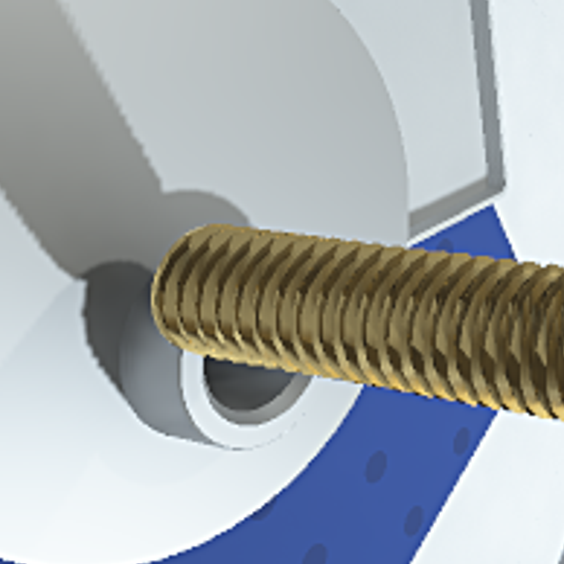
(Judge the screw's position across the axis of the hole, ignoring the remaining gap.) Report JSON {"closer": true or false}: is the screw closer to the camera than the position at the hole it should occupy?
{"closer": true}
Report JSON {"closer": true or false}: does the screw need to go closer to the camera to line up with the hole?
{"closer": false}
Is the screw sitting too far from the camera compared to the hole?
No
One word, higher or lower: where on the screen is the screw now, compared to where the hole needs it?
higher
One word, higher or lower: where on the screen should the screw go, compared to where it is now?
lower
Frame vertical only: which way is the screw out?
Toward the top
